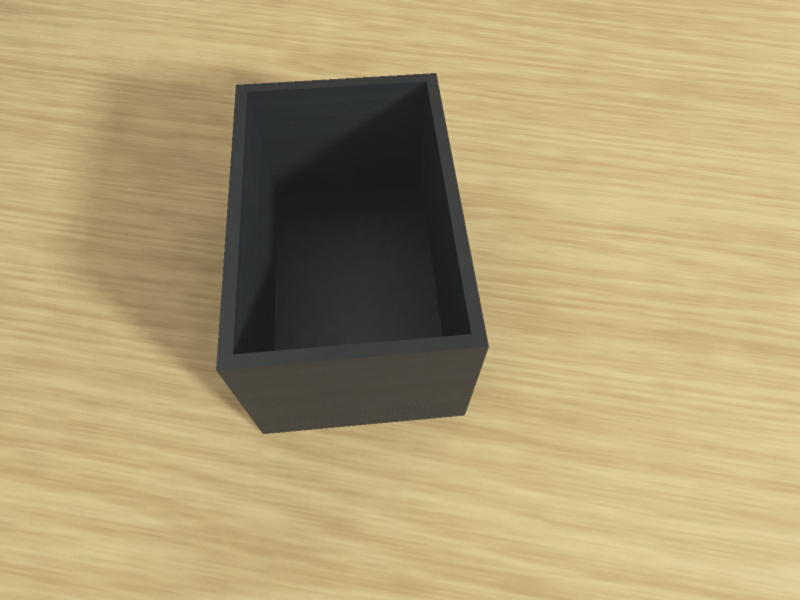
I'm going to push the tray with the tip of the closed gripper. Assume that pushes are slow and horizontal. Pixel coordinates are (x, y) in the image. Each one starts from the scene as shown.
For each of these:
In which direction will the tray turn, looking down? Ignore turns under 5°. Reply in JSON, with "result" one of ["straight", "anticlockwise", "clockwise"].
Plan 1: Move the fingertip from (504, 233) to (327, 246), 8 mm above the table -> {"result": "anticlockwise"}
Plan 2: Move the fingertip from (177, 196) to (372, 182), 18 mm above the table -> {"result": "clockwise"}
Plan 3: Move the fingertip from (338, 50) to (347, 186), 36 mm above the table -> {"result": "straight"}
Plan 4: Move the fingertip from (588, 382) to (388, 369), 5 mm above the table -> {"result": "clockwise"}
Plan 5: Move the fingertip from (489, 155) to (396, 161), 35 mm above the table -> {"result": "anticlockwise"}
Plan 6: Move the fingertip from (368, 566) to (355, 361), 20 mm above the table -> {"result": "straight"}
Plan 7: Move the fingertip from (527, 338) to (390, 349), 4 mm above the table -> {"result": "clockwise"}
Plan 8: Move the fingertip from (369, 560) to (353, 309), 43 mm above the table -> {"result": "straight"}
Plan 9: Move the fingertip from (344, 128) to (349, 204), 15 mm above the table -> {"result": "straight"}
